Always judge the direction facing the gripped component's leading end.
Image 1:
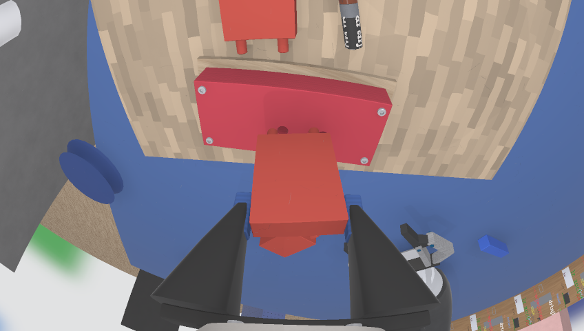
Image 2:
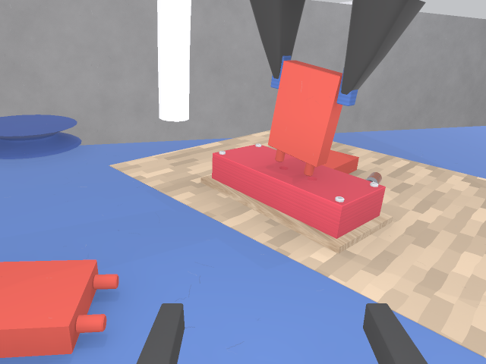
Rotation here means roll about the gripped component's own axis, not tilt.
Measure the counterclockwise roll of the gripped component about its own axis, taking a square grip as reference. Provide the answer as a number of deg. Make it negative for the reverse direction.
0
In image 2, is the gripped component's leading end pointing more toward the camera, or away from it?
away
